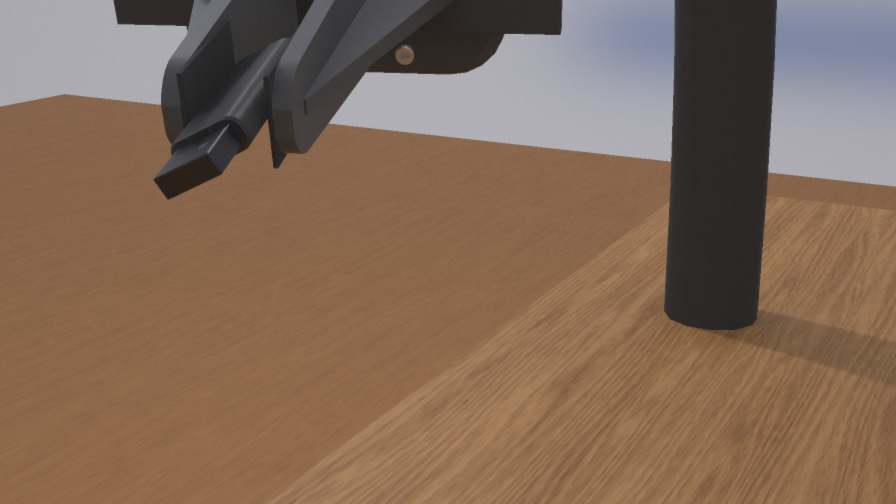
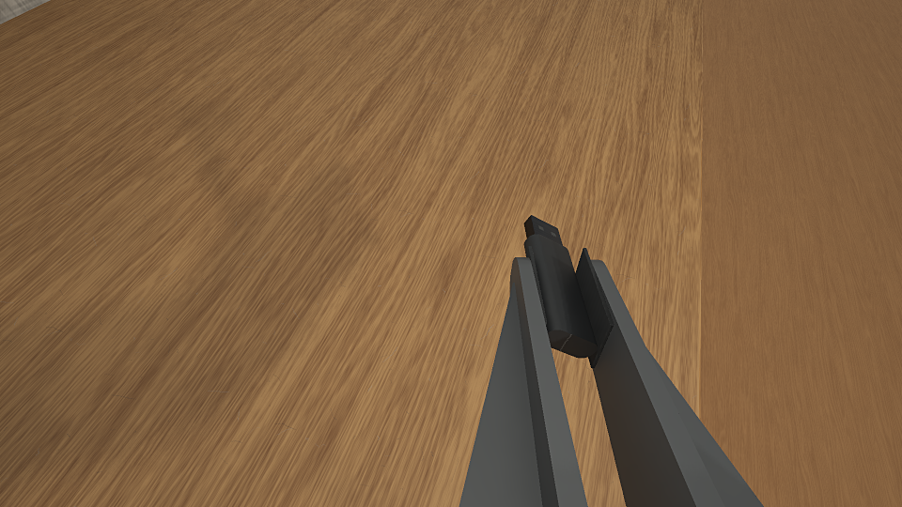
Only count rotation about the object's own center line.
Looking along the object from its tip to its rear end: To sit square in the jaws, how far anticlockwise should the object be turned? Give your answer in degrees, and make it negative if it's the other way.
-28
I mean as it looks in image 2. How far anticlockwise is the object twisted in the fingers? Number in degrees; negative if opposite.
-28
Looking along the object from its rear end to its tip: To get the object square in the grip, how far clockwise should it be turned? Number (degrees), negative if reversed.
-28
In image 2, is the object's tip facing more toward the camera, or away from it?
Away
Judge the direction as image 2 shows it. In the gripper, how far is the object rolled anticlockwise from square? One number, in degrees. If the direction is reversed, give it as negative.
-28
